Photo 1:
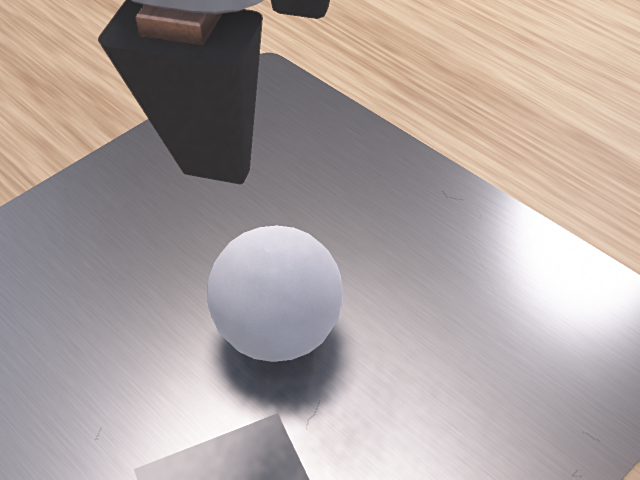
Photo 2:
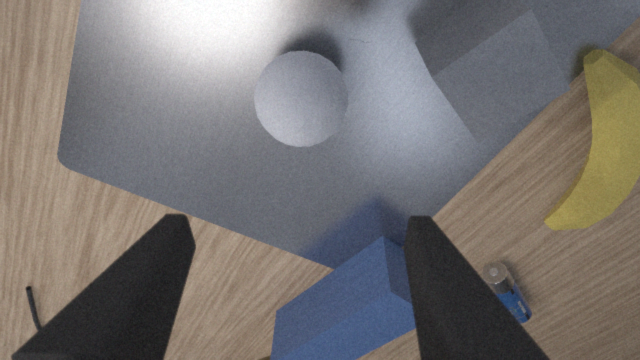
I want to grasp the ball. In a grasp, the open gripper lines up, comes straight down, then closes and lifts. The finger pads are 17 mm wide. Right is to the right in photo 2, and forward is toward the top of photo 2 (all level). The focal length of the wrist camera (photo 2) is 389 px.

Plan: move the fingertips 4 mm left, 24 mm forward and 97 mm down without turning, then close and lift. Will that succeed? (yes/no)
no

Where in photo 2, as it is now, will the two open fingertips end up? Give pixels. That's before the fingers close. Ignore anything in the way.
(229, 51) and (374, 51)

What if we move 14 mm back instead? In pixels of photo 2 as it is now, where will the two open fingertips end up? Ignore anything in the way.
(199, 258) and (400, 260)

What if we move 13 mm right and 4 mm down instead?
(232, 223) and (442, 225)

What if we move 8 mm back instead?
(196, 246) and (402, 248)
